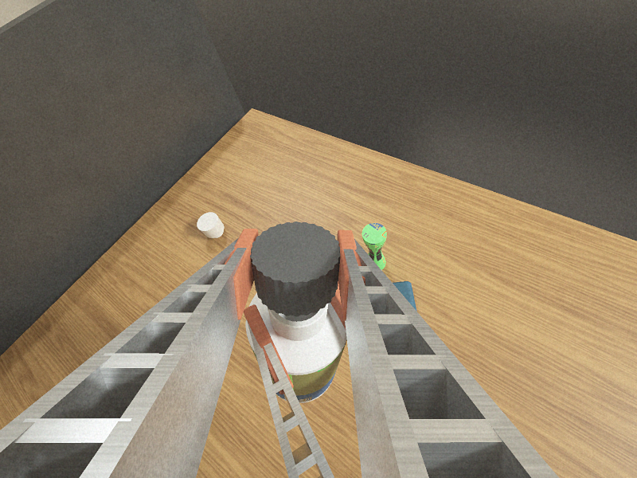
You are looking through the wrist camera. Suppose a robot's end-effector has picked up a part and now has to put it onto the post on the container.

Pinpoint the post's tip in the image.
(297, 297)
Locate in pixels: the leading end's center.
(296, 282)
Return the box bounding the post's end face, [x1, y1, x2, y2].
[267, 271, 327, 325]
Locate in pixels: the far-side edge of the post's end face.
(296, 271)
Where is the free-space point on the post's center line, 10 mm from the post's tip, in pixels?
(297, 283)
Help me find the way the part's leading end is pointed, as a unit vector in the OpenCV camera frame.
[-0.03, 0.76, 0.65]
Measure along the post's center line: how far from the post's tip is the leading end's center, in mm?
10.5 mm
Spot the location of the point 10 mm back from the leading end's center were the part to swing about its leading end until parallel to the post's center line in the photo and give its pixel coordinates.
(296, 266)
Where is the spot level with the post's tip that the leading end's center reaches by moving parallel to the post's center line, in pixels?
(297, 296)
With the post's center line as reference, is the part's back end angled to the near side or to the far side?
far side
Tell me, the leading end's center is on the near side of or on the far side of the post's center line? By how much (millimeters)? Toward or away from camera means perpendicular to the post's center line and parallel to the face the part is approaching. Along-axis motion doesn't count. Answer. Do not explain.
0.1 mm to the far side
